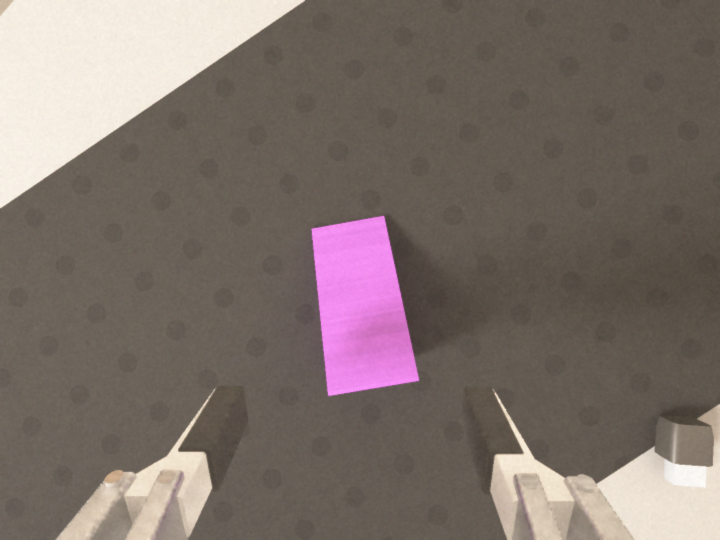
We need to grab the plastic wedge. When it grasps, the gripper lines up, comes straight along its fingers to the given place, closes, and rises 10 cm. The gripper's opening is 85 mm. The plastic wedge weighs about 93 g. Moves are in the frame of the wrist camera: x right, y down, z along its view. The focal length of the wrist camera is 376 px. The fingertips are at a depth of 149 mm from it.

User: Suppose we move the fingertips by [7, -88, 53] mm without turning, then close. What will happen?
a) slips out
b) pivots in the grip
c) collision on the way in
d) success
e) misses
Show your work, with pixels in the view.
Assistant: Open fingertips: [288, 205] and [447, 204]
Their height above the table: 32 mm
Way in: clear.
Between the pads: nothing. They close 29 mm to the side of it.
Answer: e

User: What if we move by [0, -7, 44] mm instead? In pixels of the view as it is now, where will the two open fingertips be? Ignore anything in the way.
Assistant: [272, 360] and [438, 360]

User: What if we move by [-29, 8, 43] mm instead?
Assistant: [215, 391] and [381, 391]

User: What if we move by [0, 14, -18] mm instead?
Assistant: [231, 462] and [475, 464]

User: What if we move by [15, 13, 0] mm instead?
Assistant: [283, 437] and [499, 438]
